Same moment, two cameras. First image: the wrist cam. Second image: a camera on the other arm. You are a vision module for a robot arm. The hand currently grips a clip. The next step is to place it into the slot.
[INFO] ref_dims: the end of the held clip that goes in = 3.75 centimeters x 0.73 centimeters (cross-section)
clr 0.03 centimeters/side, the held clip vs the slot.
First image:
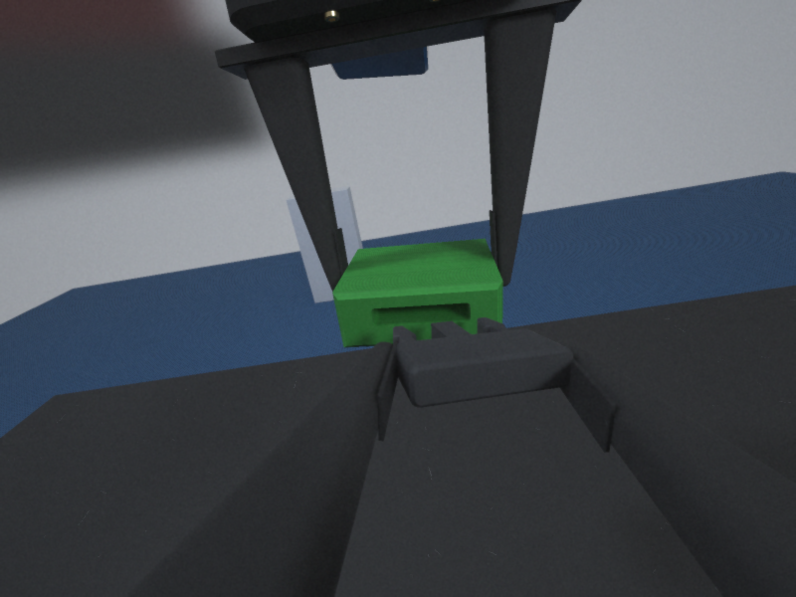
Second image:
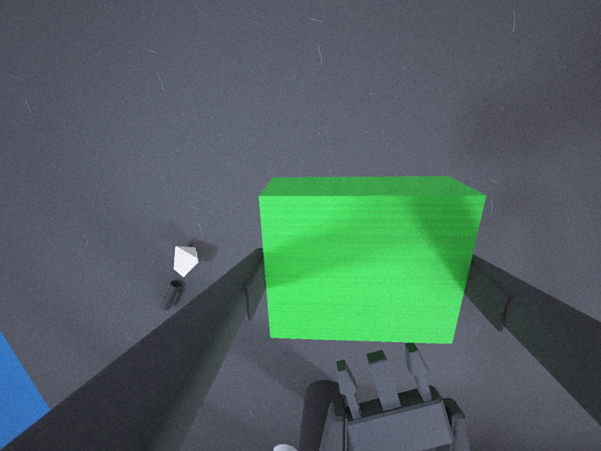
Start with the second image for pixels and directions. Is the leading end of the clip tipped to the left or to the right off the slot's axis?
Left
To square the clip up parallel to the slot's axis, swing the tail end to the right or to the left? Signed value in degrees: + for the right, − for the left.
-20.0
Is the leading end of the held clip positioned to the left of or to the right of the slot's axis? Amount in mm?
Right, 7.9 mm
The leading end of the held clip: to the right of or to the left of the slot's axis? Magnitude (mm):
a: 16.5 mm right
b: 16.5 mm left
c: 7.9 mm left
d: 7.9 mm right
d
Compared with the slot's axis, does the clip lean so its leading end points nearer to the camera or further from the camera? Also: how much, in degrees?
Further, 10.5 degrees
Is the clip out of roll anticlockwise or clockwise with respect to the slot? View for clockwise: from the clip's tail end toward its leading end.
Clockwise
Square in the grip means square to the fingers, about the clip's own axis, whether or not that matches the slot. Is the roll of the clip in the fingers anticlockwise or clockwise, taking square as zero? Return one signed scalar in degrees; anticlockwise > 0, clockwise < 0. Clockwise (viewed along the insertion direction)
3.0
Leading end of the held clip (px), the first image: [441, 332]
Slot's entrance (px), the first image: [420, 315]
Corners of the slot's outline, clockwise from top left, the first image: [370, 308], [470, 302], [470, 321], [373, 326]
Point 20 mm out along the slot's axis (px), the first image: [418, 342]
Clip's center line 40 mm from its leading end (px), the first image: [490, 373]
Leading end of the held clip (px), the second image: [375, 356]
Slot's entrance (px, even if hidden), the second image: [358, 324]
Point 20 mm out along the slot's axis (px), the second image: [355, 361]
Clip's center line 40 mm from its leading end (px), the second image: [401, 439]
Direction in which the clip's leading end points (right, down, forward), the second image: [-0.30, -0.95, -0.11]
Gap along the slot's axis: 15.4 mm
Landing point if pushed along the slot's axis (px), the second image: [378, 327]
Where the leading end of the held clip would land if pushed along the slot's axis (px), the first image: [440, 311]
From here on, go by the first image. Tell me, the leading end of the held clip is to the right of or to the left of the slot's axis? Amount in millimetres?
Right, 7.8 mm
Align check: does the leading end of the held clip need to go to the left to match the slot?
Yes
